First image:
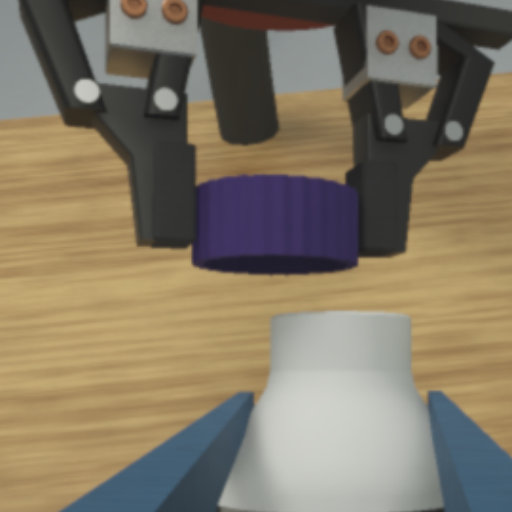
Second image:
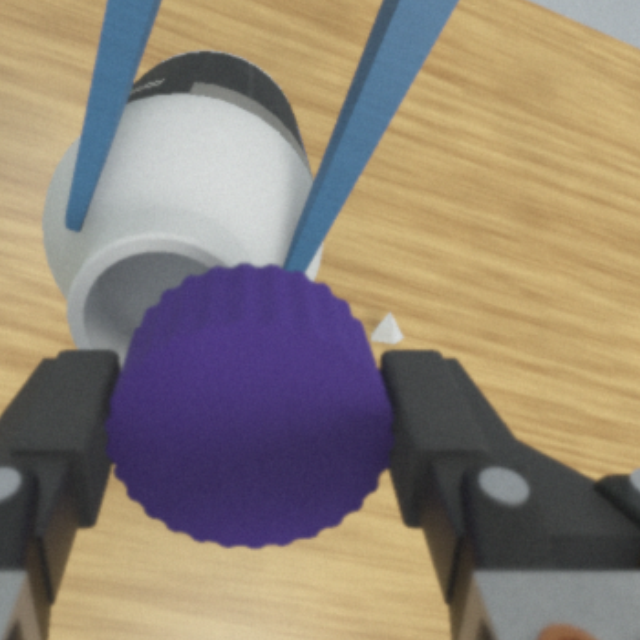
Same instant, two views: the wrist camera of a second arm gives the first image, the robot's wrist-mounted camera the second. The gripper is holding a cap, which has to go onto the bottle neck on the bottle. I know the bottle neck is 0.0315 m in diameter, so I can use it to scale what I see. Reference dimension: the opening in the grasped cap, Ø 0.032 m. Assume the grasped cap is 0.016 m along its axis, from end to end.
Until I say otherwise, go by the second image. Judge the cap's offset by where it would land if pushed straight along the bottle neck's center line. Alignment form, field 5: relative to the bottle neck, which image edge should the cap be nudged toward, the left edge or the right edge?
Left edge
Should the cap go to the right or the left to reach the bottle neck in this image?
The left
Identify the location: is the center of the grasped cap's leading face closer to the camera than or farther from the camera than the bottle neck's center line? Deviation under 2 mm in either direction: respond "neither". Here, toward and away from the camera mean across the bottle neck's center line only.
neither
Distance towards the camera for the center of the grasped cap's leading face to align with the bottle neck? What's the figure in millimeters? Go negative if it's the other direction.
0.1
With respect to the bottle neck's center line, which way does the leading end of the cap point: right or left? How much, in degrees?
0 degrees
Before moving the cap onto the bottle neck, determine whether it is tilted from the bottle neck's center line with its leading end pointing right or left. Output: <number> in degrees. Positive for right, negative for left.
0
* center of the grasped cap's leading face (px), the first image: (275, 265)
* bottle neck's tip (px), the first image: (340, 316)
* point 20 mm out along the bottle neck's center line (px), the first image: (340, 227)
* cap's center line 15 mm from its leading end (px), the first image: (275, 198)
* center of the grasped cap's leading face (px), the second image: (249, 373)
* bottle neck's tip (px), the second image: (162, 323)
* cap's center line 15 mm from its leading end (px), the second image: (249, 440)
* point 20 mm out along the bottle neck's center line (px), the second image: (143, 398)
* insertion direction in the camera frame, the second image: [0.00, -0.42, 0.91]
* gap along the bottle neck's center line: 11.1 mm
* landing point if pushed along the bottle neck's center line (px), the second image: (250, 334)
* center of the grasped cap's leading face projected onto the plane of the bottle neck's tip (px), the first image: (275, 315)
